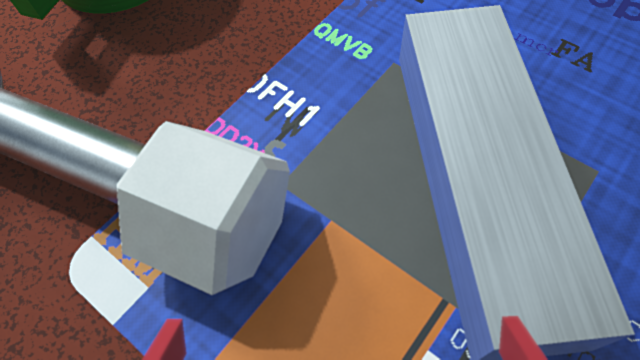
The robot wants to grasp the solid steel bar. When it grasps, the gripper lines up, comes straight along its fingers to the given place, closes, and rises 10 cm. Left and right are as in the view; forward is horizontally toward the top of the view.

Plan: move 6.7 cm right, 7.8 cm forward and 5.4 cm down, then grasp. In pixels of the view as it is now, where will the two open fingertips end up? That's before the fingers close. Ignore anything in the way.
(413, 163) and (595, 160)

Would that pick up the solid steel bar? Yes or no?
Yes

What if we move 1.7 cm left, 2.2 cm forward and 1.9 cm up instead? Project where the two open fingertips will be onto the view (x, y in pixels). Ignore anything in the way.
(96, 214) and (425, 209)

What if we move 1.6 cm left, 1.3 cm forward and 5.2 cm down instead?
(186, 327) and (399, 325)
